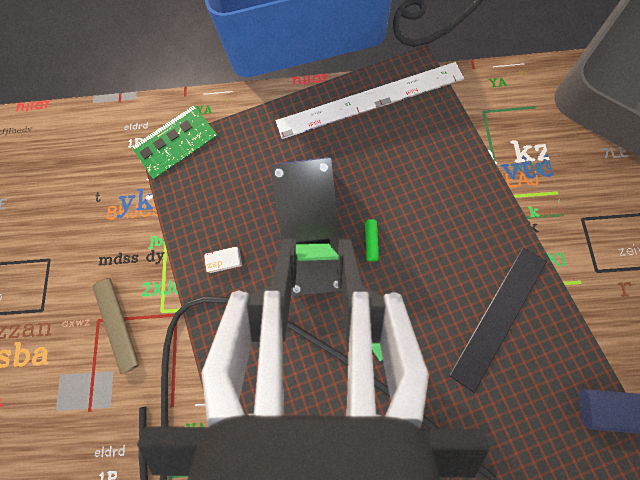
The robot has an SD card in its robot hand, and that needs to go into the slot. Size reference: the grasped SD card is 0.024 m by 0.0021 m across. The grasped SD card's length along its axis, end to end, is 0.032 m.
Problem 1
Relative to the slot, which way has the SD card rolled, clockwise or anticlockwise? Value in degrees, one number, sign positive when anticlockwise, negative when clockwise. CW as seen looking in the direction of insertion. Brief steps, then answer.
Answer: Across its leading end, its midline runs from (293, 246) to (328, 245)
Matched to the slot, that would run from (293, 248) to (328, 242)
So it's rolled about 8° clockwise
Answer: -8
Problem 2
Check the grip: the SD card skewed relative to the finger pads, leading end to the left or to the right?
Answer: left
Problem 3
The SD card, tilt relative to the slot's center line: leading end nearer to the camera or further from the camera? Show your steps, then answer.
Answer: Leading end at (310, 245)
30 mm back along its center line: (317, 257)
If it were straight, that would be at (309, 259)
The difference has a component of 2.2 px nearer to the camera
At about 1.64 px/mm, that's 2.2 / 1.64 = 1.3 mm
Its back end leans asin(1.3 / 30) = 2° that way, so its leading end points further from the camera
Answer: further
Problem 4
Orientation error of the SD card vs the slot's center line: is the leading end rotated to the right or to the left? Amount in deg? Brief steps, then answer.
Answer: Leading end at (310, 245)
30 mm back along its center line: (317, 257)
If it were straight, that would be at (309, 259)
The difference has a component of 7.8 px to the right
At about 1.71 px/mm, that's 7.8 / 1.71 = 4.6 mm
Its back end leans asin(4.6 / 30) = 9° that way, so its leading end points to the left
Answer: left, 9 deg
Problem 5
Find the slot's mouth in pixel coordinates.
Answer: (311, 244)
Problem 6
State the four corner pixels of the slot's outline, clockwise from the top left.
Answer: (292, 243), (329, 239), (330, 244), (293, 248)
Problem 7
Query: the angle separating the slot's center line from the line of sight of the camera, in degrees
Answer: 15 deg
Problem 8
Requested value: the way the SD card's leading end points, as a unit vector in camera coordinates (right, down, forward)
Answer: [-0.16, -0.22, 0.96]
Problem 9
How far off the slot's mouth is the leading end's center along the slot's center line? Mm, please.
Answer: Can't tell exactly at this size: about 0 to 11 mm. A closer look would help.
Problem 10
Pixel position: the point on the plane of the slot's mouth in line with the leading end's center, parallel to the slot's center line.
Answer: (311, 242)
